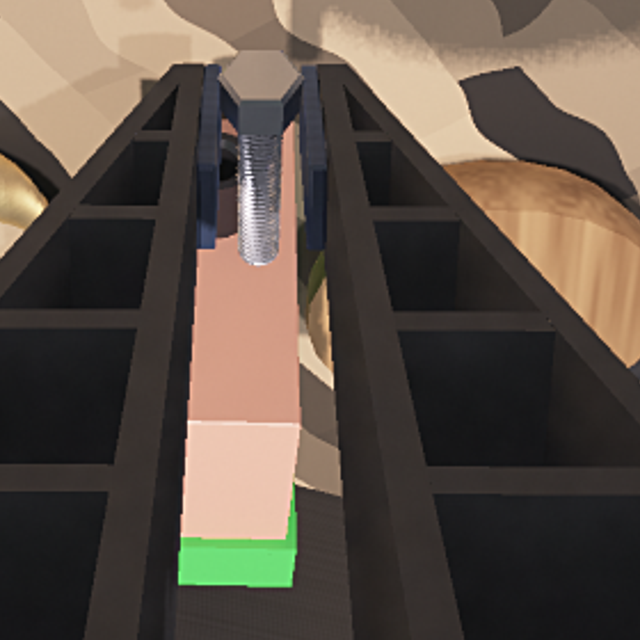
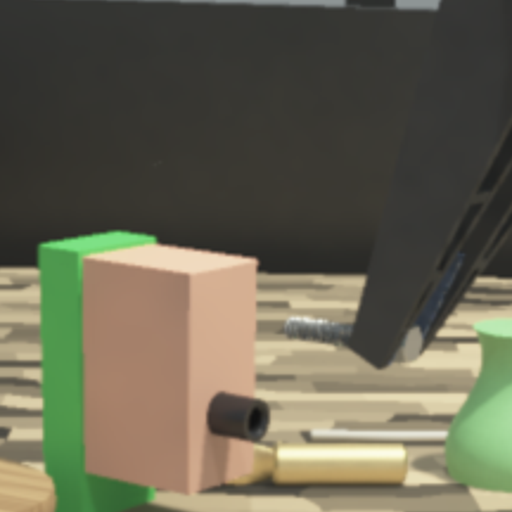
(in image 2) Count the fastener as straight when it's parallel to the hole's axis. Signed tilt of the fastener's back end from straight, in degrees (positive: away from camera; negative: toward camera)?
+2°
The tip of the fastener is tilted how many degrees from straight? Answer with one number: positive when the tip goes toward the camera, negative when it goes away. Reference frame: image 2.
+2°
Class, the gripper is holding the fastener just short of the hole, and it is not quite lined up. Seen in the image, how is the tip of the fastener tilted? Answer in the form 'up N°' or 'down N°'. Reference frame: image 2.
down 2°
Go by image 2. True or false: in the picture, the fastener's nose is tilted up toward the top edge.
False
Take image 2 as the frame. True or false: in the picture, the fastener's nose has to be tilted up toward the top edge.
True
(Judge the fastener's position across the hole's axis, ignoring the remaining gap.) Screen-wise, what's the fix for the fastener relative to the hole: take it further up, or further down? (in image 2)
Take it further down on the screen.
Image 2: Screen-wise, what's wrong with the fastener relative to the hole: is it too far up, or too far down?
It's too far up on the screen.
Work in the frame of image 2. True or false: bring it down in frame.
True
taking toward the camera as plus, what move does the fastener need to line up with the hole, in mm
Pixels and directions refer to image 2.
-13.4 mm
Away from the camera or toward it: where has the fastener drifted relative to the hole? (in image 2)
Toward it
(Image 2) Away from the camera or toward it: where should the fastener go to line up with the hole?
Away from it
